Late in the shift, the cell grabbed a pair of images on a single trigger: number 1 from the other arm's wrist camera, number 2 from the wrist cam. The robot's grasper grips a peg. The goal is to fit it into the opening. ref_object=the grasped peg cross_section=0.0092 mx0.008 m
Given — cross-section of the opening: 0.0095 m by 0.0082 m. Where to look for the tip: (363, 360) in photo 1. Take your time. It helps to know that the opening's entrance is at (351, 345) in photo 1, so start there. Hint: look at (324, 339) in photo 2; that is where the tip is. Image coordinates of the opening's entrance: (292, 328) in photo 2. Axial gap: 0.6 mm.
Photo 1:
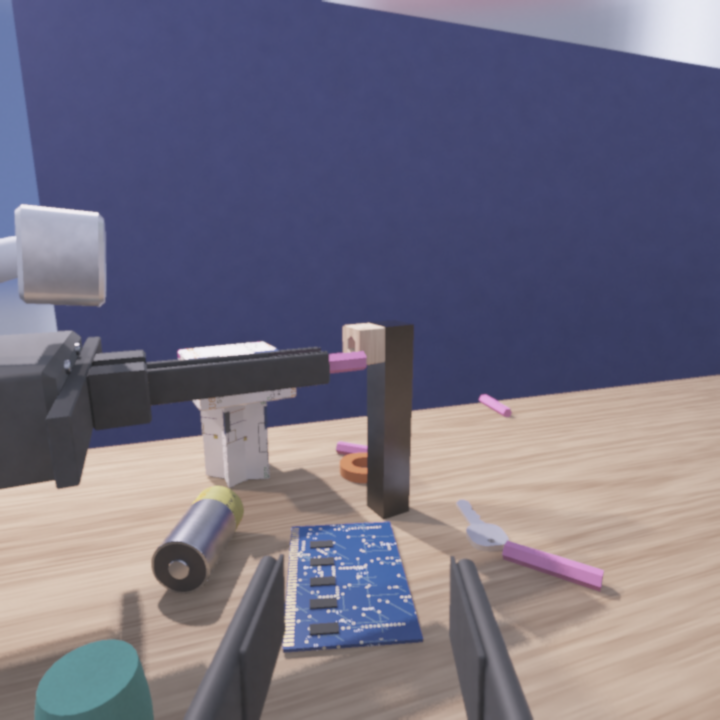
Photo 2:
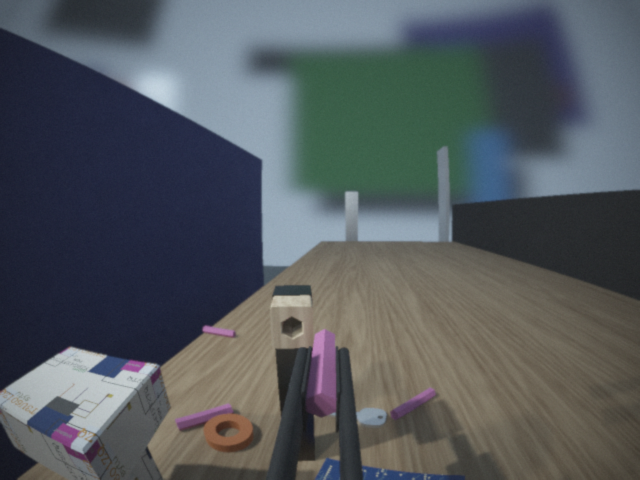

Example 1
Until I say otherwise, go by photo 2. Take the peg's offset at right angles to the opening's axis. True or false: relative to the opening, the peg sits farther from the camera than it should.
True
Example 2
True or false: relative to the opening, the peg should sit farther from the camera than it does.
False
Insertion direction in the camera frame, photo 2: [-0.07, -0.09, 0.99]
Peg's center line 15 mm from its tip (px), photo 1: (334, 363)
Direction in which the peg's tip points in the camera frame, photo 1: [0.91, -0.10, 0.40]
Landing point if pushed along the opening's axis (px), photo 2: (324, 338)
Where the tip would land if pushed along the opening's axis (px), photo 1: (364, 360)
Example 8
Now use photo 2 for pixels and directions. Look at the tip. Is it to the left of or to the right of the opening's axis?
Right
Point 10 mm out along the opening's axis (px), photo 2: (291, 338)
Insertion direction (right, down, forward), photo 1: [0.86, -0.11, 0.50]
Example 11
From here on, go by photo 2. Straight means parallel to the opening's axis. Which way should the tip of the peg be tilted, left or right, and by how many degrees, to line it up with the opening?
Left, 6 degrees
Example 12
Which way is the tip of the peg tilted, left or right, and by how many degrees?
Right, 6 degrees
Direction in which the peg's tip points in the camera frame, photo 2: [0.04, -0.10, 0.99]
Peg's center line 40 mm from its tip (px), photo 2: (321, 399)
